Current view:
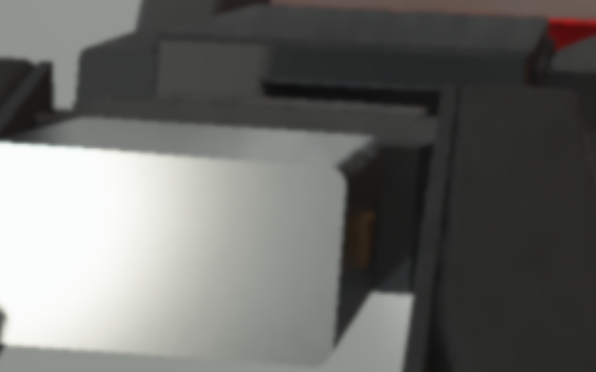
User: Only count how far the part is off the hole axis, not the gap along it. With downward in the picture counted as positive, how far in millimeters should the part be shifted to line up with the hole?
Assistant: +2.0 mm

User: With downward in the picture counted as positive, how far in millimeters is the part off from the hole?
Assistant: -2.0 mm

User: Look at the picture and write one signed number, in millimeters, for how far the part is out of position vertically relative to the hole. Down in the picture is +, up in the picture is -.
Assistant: -2.0 mm

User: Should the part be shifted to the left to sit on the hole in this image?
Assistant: No

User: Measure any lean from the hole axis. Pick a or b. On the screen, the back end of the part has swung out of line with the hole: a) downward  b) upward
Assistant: b

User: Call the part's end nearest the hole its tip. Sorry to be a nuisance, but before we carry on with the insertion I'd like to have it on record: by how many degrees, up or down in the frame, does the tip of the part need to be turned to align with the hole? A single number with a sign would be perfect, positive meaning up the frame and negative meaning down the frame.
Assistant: +3°
